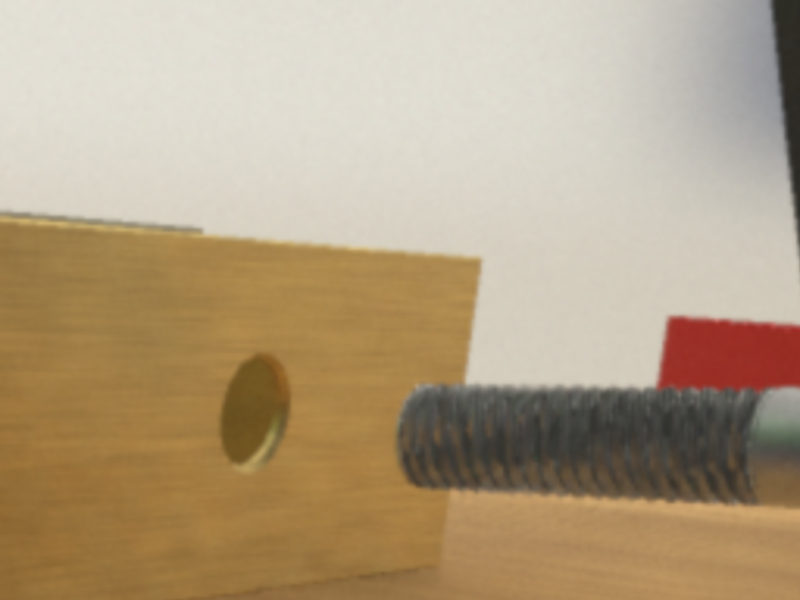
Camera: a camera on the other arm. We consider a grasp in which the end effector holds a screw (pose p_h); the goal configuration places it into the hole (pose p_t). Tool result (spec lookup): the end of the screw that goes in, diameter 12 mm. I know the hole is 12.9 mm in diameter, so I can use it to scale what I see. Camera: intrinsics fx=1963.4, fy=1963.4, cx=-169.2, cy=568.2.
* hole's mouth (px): (256, 413)
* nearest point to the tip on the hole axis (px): (420, 438)

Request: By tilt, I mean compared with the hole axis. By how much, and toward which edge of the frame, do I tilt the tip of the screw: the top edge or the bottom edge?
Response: 6° toward the top edge

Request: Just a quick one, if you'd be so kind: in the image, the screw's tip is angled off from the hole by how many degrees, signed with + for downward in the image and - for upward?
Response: +6°
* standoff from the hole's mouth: 21.5 mm
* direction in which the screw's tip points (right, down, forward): [-0.70, -0.08, 0.71]
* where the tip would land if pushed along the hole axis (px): (256, 411)
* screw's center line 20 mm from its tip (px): (596, 442)
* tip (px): (420, 436)
